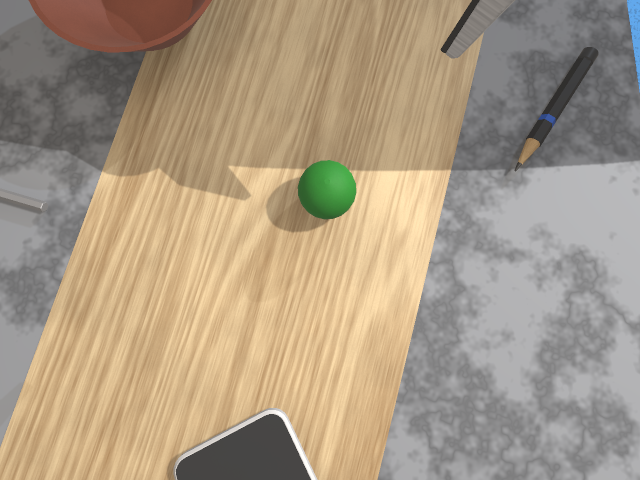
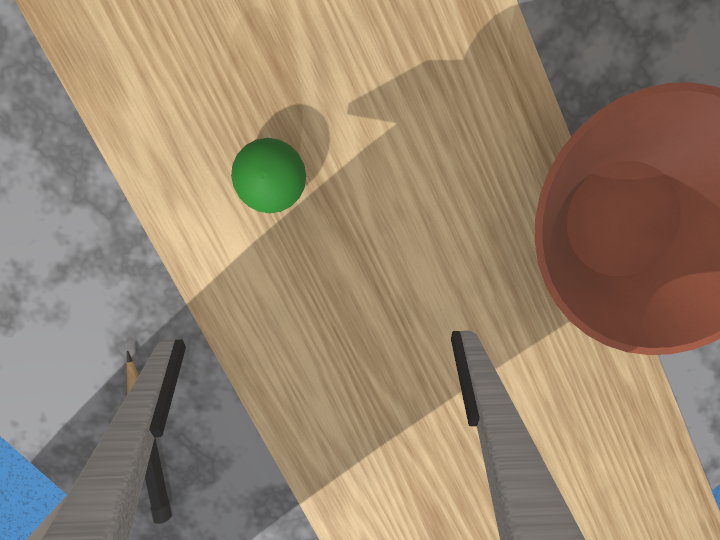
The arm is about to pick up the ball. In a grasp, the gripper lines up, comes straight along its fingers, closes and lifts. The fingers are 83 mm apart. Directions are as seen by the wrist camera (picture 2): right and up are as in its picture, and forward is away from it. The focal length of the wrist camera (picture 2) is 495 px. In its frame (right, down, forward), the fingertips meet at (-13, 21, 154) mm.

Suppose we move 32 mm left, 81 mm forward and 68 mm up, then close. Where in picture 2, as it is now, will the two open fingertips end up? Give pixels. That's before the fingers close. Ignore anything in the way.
(178, 174) and (353, 170)

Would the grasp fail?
No.
